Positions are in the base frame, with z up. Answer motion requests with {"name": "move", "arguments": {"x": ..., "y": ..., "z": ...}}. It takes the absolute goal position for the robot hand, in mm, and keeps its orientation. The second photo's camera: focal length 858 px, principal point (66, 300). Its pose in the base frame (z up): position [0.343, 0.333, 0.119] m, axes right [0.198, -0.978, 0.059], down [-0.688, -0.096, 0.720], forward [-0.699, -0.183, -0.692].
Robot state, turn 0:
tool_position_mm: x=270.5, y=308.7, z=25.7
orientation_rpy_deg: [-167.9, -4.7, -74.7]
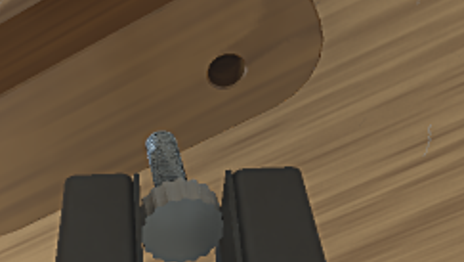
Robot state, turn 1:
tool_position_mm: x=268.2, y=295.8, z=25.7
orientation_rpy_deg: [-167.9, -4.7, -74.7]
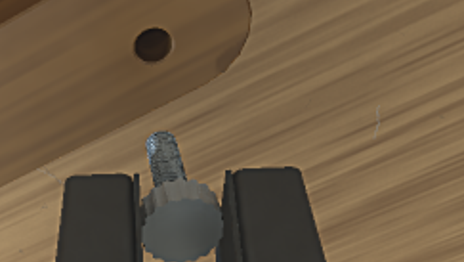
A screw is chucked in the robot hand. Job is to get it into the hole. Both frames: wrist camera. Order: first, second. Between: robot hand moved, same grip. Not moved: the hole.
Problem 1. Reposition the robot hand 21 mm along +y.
{"name": "move", "arguments": {"x": 268.2, "y": 316.8, "z": 25.7}}
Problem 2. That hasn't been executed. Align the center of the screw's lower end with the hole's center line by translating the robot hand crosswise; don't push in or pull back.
{"name": "move", "arguments": {"x": 279.5, "y": 298.9, "z": 25.7}}
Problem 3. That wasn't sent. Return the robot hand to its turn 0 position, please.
{"name": "move", "arguments": {"x": 270.5, "y": 308.7, "z": 25.7}}
